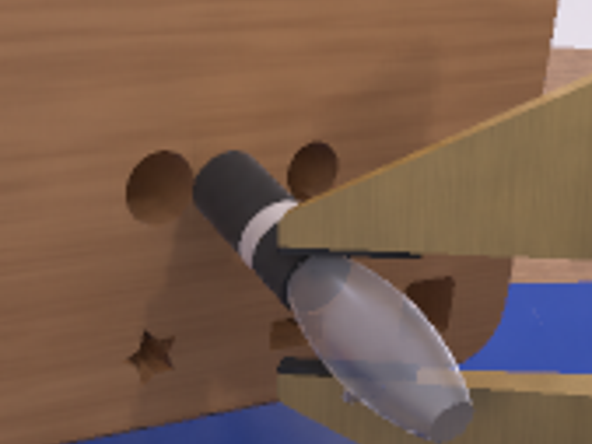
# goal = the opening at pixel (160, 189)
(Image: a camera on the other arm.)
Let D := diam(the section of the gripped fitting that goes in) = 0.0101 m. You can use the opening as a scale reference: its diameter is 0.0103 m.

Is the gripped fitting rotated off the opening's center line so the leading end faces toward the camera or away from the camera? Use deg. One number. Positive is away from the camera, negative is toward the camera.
-8.1

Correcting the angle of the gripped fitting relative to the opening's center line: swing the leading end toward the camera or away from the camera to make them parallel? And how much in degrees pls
away, 8.1°

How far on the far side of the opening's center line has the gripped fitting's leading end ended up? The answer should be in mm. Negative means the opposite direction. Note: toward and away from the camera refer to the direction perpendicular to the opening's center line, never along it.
7.5

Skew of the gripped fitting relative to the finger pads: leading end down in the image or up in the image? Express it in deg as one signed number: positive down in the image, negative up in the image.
-22.9

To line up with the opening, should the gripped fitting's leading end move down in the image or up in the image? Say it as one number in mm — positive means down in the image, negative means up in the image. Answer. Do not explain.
4.9

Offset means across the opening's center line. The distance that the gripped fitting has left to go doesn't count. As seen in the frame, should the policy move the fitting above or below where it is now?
Below

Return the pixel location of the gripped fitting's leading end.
(223, 182)

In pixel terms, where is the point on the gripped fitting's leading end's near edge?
(200, 169)

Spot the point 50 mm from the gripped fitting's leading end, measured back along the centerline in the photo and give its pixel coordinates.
(442, 412)

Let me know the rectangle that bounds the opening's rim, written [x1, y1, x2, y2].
[125, 150, 194, 226]

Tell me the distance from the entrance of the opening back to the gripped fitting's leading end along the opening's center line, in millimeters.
1.4 mm

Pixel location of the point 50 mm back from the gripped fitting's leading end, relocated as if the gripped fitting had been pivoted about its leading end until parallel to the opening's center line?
(464, 313)

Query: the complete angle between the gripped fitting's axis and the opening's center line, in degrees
14.7°
